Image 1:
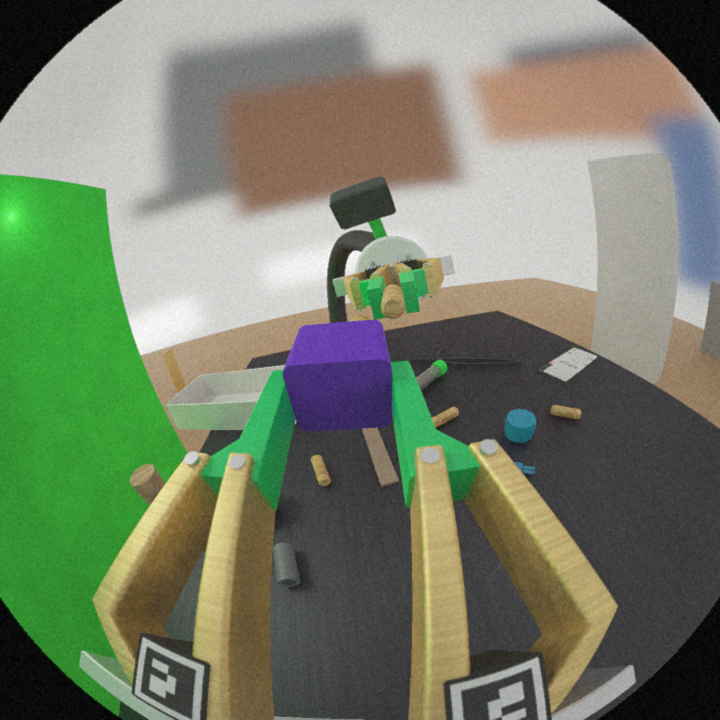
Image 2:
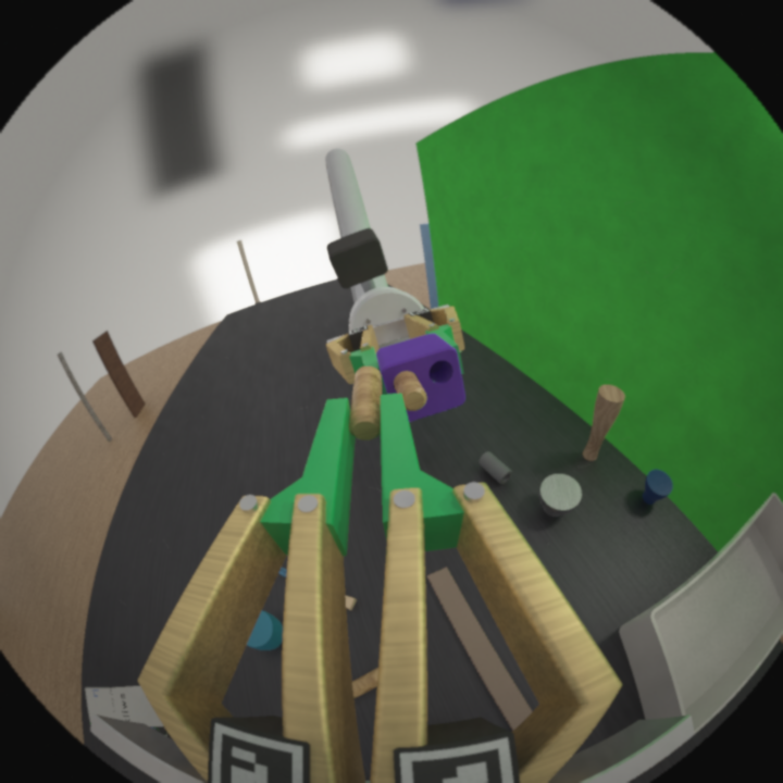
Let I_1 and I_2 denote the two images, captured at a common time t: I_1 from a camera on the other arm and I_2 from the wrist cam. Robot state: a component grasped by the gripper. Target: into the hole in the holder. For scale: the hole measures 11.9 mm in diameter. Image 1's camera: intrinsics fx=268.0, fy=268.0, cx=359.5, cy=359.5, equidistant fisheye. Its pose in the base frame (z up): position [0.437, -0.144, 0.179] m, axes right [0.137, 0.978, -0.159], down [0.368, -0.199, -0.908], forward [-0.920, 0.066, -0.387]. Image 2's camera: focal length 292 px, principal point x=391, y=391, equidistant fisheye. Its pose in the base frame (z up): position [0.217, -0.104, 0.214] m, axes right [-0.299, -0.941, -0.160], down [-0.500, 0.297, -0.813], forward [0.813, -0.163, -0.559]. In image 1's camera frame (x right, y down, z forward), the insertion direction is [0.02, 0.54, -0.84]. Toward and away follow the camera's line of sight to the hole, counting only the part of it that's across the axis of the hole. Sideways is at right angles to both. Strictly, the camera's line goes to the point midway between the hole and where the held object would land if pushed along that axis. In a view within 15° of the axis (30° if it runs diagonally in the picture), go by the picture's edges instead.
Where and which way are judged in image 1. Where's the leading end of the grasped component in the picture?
x=392, y=308
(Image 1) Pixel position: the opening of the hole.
x=322, y=344
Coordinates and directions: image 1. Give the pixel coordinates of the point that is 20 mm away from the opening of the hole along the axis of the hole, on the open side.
x=326, y=325
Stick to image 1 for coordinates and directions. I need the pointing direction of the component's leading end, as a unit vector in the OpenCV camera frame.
[-0.12, 0.42, -0.90]
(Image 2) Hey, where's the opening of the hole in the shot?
x=441, y=372
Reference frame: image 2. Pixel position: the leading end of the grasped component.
x=368, y=376
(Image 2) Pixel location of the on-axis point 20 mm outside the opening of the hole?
x=455, y=388
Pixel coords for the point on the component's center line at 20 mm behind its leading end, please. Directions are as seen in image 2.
x=366, y=403
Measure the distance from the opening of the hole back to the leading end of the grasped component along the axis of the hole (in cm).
0.78
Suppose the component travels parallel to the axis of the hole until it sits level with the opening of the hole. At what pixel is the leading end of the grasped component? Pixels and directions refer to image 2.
x=367, y=370
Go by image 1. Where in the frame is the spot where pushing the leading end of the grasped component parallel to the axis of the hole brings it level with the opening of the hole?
x=395, y=315
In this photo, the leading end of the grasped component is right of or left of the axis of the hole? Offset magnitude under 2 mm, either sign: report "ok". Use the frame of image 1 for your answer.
right
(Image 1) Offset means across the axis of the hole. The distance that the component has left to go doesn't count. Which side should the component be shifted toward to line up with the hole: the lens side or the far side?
the far side
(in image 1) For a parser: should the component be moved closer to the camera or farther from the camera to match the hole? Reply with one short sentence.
It should be moved farther from the camera.
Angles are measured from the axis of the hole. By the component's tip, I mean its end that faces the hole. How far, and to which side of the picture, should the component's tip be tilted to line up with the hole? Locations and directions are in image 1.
8° to the right
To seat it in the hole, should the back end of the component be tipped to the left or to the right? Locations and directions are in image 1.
left
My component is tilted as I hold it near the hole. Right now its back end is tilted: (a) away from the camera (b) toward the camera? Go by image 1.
a
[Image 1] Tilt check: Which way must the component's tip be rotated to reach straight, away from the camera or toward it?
The tip must be rotated 8° away from the camera.
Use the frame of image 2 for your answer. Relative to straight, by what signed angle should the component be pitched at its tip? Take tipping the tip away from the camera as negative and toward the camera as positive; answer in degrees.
-7°
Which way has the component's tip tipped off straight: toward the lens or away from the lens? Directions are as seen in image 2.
Toward the lens, by 7°.
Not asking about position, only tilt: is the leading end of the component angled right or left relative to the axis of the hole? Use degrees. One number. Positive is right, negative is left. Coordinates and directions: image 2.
+9
